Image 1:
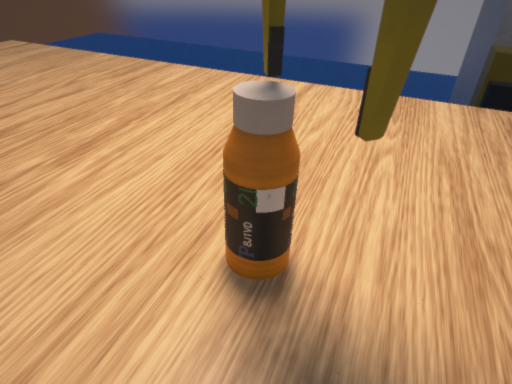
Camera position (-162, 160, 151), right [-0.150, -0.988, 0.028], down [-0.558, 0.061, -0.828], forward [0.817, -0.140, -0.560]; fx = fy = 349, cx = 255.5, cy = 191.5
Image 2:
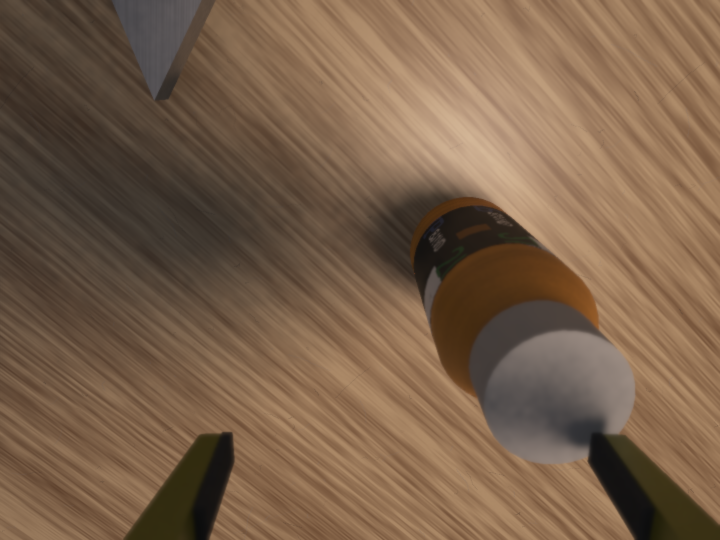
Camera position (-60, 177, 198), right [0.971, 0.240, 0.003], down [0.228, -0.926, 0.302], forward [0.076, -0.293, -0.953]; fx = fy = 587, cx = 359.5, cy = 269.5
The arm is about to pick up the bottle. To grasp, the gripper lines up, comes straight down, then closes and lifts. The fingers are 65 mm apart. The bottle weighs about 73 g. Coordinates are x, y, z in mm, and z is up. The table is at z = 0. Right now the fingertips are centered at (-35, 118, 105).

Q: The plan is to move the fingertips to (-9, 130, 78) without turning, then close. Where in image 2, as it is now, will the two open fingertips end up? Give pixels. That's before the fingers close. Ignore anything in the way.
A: (383, 354) and (670, 354)

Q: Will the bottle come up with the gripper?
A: Yes.

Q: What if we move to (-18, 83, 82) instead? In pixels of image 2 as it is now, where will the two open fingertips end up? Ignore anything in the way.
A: (297, 526) and (566, 526)

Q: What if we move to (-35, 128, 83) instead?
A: (263, 345) and (566, 346)
